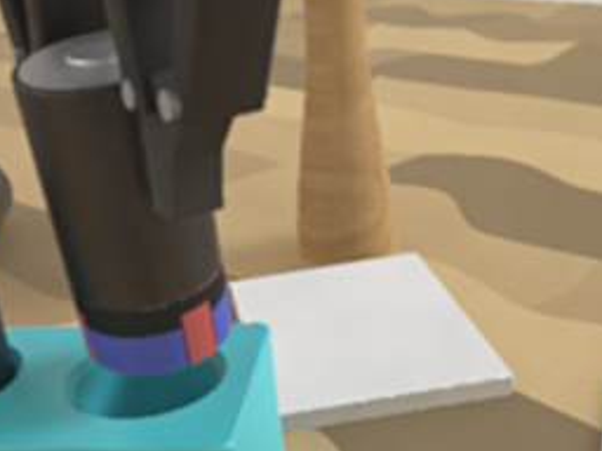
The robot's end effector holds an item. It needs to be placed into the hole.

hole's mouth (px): [145, 374]
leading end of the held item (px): [159, 331]
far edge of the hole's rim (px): [140, 342]
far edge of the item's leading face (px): [151, 294]
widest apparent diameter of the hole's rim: 148 px
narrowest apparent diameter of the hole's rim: 70 px
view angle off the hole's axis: 62°
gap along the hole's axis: 9.5 mm
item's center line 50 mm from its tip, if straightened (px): [119, 103]

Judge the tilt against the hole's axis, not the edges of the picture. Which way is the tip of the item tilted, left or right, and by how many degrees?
Right, 2 degrees

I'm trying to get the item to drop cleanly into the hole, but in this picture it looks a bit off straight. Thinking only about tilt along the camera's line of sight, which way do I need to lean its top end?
Away from the camera

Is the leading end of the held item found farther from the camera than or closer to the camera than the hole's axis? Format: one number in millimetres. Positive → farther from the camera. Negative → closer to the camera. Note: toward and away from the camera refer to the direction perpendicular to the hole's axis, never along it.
1.3

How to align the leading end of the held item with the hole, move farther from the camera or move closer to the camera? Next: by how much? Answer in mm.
closer, 1.3 mm
